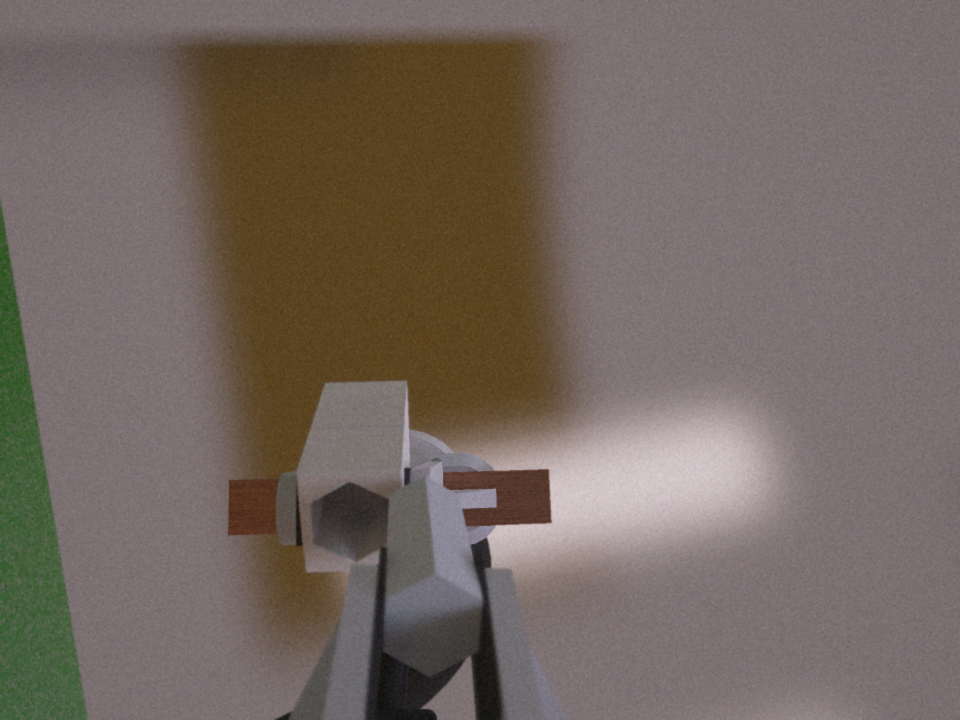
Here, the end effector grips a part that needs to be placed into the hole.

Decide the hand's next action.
Swing the part's back end 10.5° away from the viewer, pivoting on its tip. Turn it 4.9° anticlockwise, as seen from its back end. Move the part 1.59 cm to the left and 0.46 cm away from the viewer. Then slide it straight in.
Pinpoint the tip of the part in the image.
[423, 514]
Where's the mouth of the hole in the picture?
[352, 523]
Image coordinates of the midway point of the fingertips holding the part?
[429, 587]
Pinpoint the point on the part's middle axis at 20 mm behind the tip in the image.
[426, 550]
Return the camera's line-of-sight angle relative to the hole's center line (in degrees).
32.4
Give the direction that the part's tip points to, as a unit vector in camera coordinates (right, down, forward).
[-0.10, -0.17, 0.98]
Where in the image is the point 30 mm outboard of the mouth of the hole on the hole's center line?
[338, 607]
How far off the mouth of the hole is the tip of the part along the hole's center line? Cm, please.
0.18 cm
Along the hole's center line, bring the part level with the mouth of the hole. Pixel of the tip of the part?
[423, 509]
